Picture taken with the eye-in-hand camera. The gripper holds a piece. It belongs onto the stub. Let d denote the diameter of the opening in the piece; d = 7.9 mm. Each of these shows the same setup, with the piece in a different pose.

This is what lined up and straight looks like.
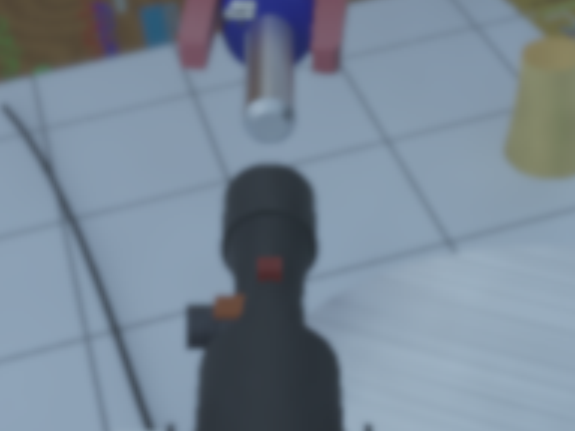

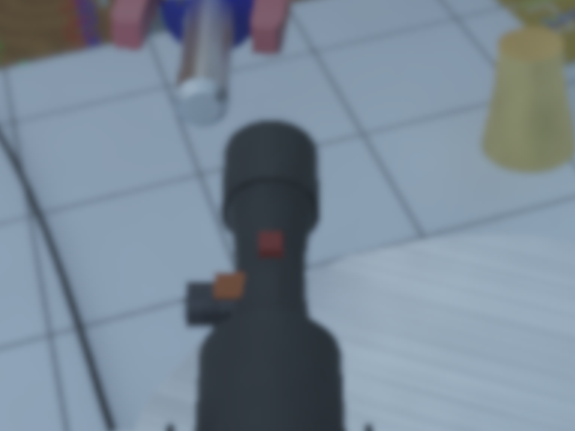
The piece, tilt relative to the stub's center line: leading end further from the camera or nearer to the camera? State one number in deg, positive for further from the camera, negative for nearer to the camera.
-9
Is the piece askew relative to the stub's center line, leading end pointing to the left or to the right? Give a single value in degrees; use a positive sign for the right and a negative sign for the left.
0
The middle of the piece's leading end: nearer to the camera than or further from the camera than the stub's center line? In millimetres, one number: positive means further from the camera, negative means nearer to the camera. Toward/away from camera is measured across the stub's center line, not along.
-0.8

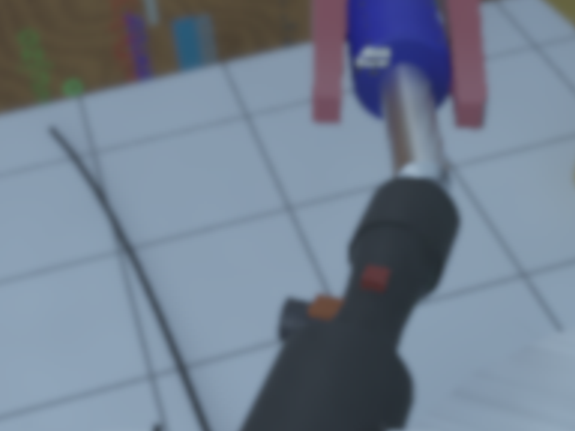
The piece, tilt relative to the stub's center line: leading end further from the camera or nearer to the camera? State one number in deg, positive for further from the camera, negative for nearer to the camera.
5
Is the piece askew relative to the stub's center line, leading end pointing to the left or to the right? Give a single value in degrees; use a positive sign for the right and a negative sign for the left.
18
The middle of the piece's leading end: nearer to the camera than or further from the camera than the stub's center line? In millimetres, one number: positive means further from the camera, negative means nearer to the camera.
-0.4

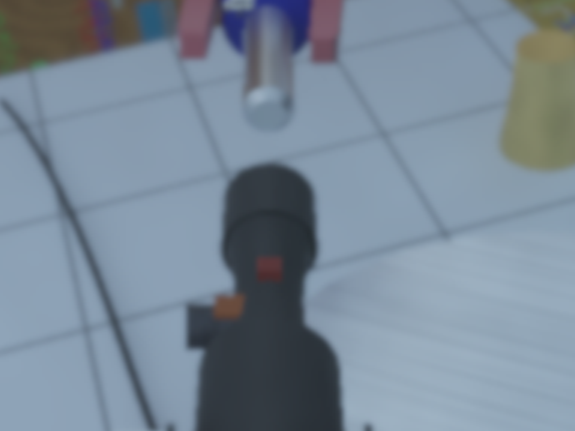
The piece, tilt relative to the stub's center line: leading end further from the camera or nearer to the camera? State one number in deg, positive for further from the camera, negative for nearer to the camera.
0
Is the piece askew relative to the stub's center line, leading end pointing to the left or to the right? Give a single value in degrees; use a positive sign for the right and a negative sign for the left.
0
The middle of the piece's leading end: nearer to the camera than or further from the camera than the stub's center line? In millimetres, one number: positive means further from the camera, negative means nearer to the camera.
-0.1
